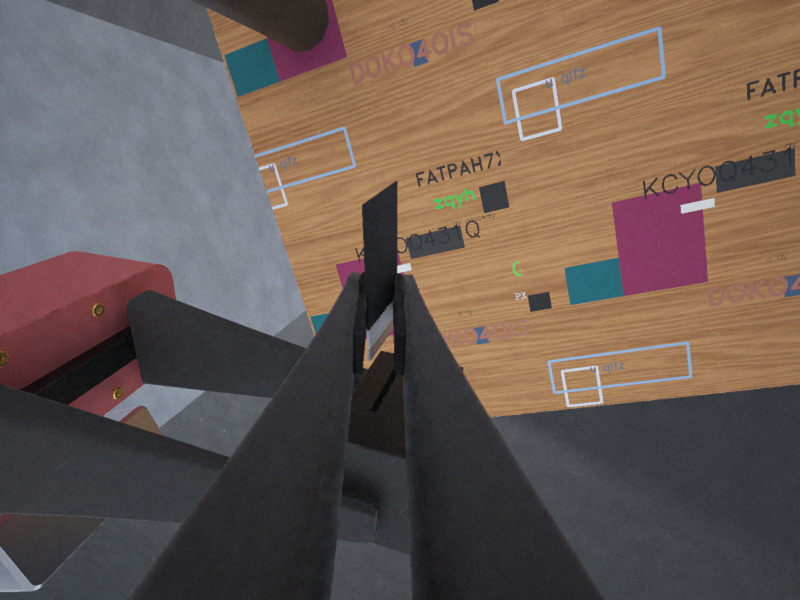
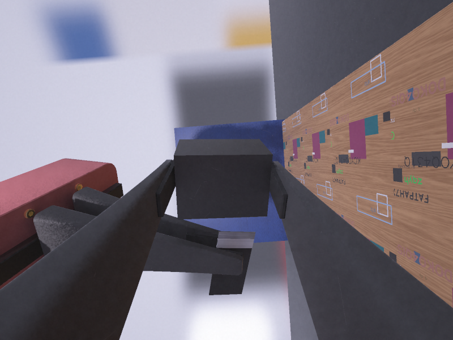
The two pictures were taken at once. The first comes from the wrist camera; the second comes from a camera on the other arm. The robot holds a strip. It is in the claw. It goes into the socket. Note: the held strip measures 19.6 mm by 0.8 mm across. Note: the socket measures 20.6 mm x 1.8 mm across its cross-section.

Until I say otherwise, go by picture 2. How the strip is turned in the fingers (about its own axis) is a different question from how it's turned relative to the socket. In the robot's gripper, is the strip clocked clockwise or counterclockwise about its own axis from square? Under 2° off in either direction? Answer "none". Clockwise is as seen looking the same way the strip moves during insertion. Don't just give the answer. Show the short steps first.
Across its tip, its midline runs from [219, 231] to [255, 232]
Square in the fingers, that would run from [219, 227] to [255, 236]
So it's rolled about 23° clockwise
Answer: clockwise
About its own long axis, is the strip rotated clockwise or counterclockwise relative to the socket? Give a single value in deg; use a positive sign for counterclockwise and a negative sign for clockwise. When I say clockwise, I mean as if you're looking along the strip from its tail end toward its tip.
-5
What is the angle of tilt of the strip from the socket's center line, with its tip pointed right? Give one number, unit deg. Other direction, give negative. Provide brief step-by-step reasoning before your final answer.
Tip at [237, 231]
30 mm back along its center line: [228, 276]
If it were straight, that would be at [235, 276]
The difference has a component of 6.8 px left
At about 1.77 px/mm, that's 6.8 / 1.77 = 3.8 mm
Its tail end leans asin(3.8 / 30) = 7° that way, so its tip points right
Answer: +7
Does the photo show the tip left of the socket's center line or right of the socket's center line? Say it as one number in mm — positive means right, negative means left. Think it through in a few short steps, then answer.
Tip at [237, 231], socket at [225, 209]
Gap along the axis ≈ 11.8 mm
Pushed straight in, it lands at [238, 212]
Its miss has a component of 12.6 px right
Scale that way ≈ 1.97 px/mm
Offset = 12.6 / 1.97 = 6.4 mm
Answer: +6.4
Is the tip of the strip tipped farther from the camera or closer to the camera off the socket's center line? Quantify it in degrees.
1° farther
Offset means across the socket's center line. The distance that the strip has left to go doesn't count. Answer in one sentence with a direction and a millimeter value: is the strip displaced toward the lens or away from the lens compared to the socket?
It is displaced 2.1 mm toward the lens.
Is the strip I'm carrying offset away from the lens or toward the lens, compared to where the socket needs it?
It's offset toward the lens.
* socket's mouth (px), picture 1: [385, 388]
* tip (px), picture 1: [383, 340]
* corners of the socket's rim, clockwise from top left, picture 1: [393, 368], [398, 370], [376, 411], [369, 409]
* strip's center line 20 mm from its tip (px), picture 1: [382, 279]
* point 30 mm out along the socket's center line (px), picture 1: [389, 291]
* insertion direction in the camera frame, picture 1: [-0.05, 0.91, 0.41]
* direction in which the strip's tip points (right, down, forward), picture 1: [-0.01, 0.85, 0.52]
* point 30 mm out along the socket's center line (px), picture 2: [224, 256]
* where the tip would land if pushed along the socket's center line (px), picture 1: [382, 375]
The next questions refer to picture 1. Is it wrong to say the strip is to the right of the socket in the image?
Yes
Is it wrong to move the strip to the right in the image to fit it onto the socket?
No
